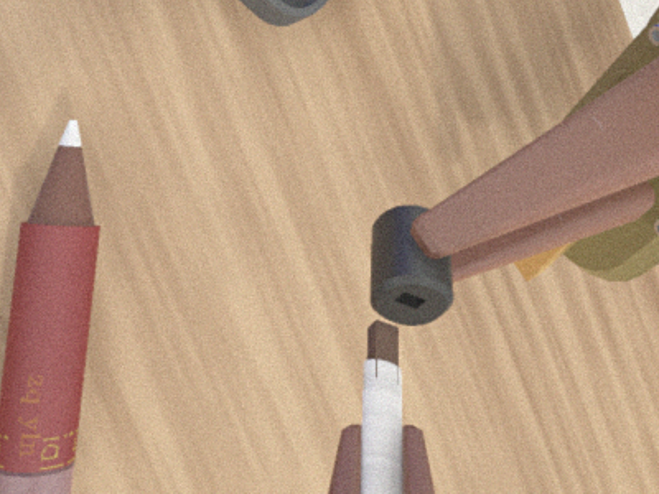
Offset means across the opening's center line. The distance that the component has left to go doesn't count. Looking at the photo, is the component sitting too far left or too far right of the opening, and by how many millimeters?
Too far left, 4 mm
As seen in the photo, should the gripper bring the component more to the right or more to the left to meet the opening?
It should bring it more to the right.
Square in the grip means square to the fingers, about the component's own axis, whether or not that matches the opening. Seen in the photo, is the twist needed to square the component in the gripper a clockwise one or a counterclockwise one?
It's a counterclockwise twist.
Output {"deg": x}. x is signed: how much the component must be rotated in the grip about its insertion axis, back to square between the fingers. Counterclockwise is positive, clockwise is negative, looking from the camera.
{"deg": 31}
